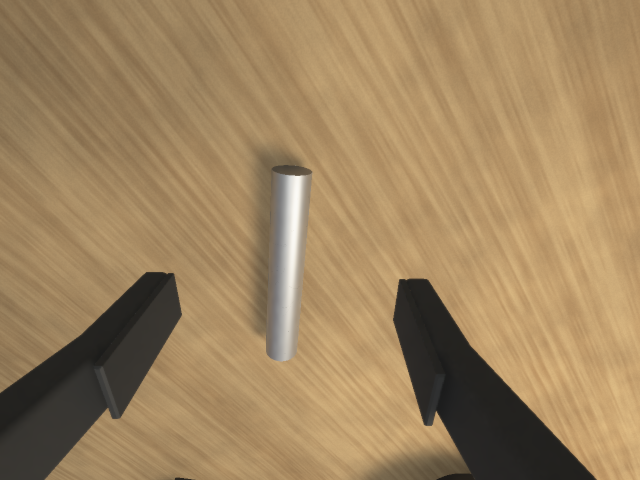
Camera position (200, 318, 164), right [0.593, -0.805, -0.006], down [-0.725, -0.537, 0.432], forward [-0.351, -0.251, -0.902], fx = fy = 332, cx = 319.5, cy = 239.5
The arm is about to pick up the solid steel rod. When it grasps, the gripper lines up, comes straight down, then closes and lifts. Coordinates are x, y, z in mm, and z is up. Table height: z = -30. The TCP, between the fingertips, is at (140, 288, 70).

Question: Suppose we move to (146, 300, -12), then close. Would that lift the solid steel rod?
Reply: No.

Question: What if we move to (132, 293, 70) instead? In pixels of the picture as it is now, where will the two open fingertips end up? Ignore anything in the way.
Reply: (156, 301) and (370, 306)

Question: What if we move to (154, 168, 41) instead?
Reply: (435, 360) and (584, 364)

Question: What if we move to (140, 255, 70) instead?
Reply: (260, 338) and (461, 343)

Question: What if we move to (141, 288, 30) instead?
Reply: (214, 240) and (380, 244)
